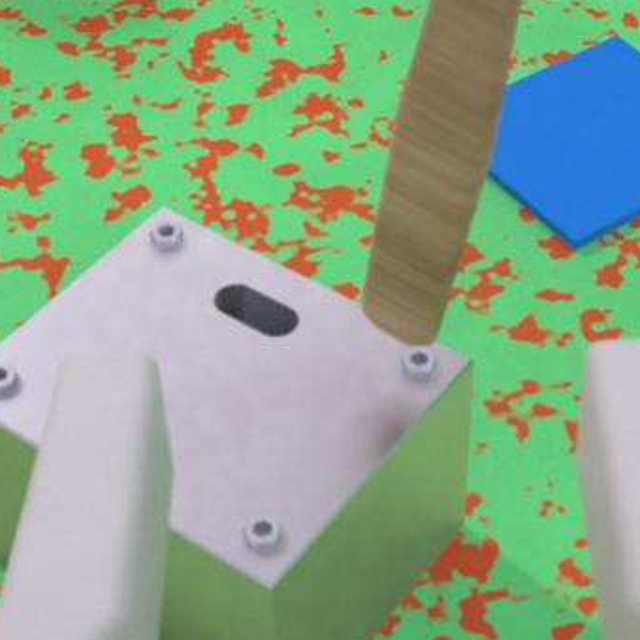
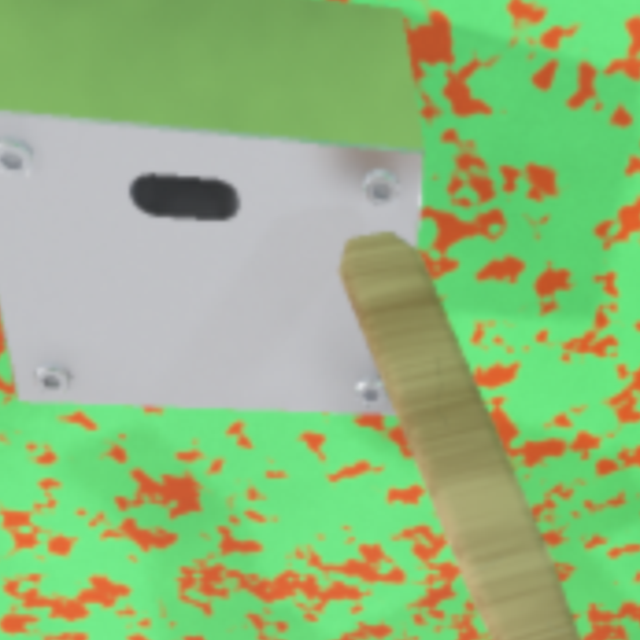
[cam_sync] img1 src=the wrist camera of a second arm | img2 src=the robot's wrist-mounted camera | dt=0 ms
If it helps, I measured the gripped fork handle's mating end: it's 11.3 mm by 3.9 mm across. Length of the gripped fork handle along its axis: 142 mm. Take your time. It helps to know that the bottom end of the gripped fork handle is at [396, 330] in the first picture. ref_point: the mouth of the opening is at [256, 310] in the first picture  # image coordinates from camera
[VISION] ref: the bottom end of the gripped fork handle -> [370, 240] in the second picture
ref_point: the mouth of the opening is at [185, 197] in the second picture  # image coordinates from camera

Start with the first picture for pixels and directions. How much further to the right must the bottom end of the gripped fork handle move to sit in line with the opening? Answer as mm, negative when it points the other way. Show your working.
Leading end at [396, 330], opening at [256, 310]
Gap along the axis ≈ 8.4 mm
Pushed straight in, it lands at [395, 373]
Its miss has a component of 137.7 px to the right
Scale that way ≈ 7.21 px/mm
Offset = 137.7 / 7.21 = 19.1 mm
Answer: -19.1
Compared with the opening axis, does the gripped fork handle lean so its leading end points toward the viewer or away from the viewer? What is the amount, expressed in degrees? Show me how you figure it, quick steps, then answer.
Leading end at [396, 330]
50 mm back along its center line: [442, 140]
If it were straight, that would be at [400, 19]
The difference has a component of 98.2 px toward the viewer
At about 5.66 px/mm, that's 98.2 / 5.66 = 17.3 mm
Its tail end leans asin(17.3 / 50) = 20° that way, so its leading end points away from the viewer
Answer: away, 20°
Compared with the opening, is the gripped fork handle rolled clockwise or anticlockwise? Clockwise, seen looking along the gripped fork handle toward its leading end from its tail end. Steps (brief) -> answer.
Across its leading end, its midline runs from [374, 317] to [418, 343]
Matched to the opening, that would run from [375, 316] to [416, 344]
So it's rolled about 5° anticlockwise
Answer: anticlockwise
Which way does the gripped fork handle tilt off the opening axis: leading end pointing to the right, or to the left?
left
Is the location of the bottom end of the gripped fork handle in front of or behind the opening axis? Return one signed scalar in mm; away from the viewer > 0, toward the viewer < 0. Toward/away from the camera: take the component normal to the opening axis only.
-12.9
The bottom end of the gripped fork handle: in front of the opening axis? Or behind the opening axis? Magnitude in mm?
in front, 12.9 mm
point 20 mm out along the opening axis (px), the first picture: [248, 204]
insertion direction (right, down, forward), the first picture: [0.00, 0.72, 0.69]
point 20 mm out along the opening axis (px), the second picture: [184, 292]
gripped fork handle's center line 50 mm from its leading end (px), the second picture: [504, 560]
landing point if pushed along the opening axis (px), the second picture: [365, 203]
